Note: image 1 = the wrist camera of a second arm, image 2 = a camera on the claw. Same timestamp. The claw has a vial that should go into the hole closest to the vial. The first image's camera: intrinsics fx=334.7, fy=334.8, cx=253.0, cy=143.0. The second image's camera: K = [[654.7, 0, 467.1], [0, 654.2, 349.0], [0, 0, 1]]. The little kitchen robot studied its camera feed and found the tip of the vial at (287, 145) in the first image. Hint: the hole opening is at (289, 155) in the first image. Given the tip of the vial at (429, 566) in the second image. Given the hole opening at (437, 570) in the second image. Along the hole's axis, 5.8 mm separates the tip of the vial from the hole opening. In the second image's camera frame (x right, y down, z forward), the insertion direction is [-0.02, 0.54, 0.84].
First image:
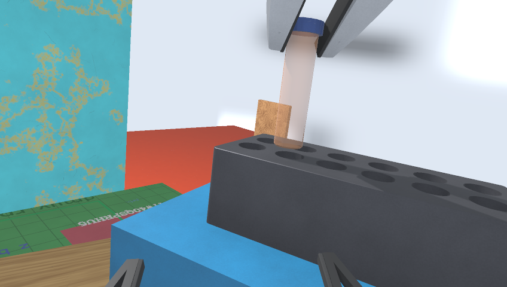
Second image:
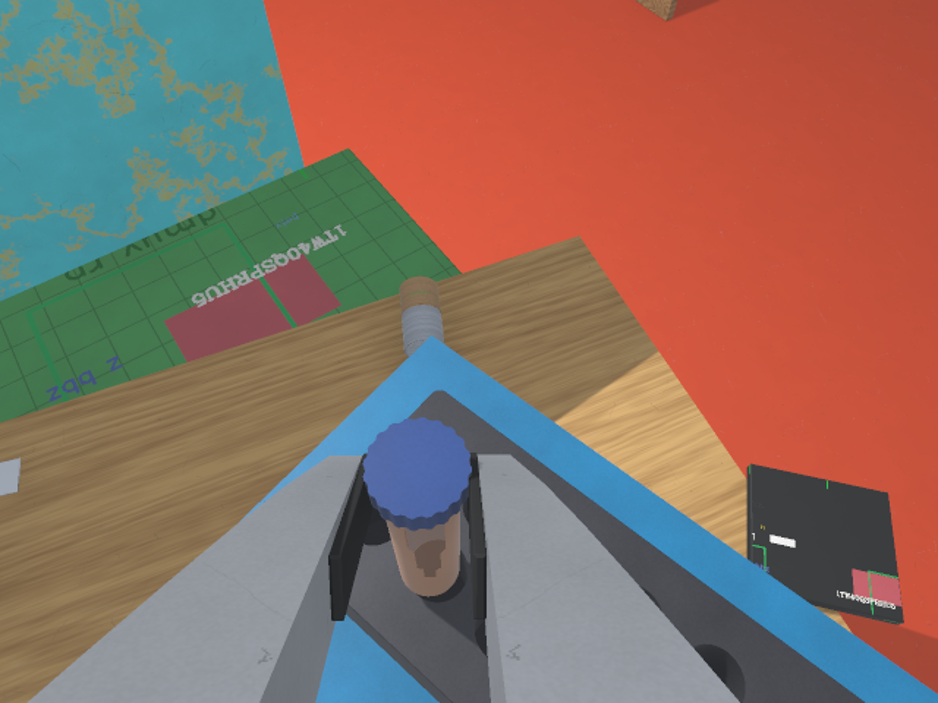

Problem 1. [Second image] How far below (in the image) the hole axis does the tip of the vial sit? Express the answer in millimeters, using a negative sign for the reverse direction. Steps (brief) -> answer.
Lower end at (429, 566), hole at (437, 570)
Gap along the axis ≈ 5.8 mm
Pushed straight in, it lands at (430, 571)
Its miss has a component of 0.9 px down in the image
Scale that way ≈ 3.39 px/mm
Offset = 0.9 / 3.39 = 0.3 mm
Answer: 0.3

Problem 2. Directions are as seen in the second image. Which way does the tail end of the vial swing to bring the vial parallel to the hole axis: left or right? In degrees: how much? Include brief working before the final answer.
Lower end at (429, 566)
50 mm back along its center line: (422, 506)
If it were straight, that would be at (423, 510)
The difference has a component of 1.1 px left
At about 4.33 px/mm, that's 1.1 / 4.33 = 0.3 mm
Its tail end leans asin(0.3 / 50) = 0° that way
Answer: 0°

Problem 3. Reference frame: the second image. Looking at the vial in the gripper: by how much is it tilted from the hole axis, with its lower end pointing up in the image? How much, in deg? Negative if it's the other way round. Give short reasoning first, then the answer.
Lower end at (429, 566)
50 mm back along its center line: (422, 506)
If it were straight, that would be at (423, 510)
The difference has a component of 4.3 px up in the image
At about 4.22 px/mm, that's 4.3 / 4.22 = 1.0 mm
Its tail end leans asin(1.0 / 50) = 1° that way, so its lower end points down in the image
Answer: -1

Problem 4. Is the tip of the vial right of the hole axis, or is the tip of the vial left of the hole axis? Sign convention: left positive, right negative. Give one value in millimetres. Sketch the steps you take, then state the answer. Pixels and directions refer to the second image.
Lower end at (429, 566), hole at (437, 570)
Gap along the axis ≈ 5.8 mm
Pushed straight in, it lands at (430, 571)
Its miss has a component of 7.3 px left
Scale that way ≈ 3.3 px/mm
Offset = 7.3 / 3.3 = 2.2 mm
Answer: 2.2

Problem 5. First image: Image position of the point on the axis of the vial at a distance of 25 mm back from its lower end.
(293, 105)

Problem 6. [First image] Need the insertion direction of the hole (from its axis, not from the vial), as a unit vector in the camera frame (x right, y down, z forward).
[-0.12, 0.97, 0.22]

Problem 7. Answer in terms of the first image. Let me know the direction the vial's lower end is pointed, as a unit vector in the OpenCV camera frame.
[-0.11, 0.97, 0.20]

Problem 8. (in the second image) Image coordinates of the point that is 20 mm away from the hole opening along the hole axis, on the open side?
(436, 552)

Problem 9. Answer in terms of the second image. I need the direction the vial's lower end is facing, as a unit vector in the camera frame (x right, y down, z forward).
[-0.01, 0.55, 0.83]

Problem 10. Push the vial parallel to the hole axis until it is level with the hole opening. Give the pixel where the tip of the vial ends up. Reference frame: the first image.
(286, 155)

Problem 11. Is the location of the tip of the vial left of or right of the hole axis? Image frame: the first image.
Left

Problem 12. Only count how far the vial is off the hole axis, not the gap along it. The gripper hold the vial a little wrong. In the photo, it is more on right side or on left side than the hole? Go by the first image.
Left side

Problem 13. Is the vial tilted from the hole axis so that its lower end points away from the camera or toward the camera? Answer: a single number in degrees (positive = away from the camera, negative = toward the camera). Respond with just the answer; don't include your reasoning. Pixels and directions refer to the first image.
-1
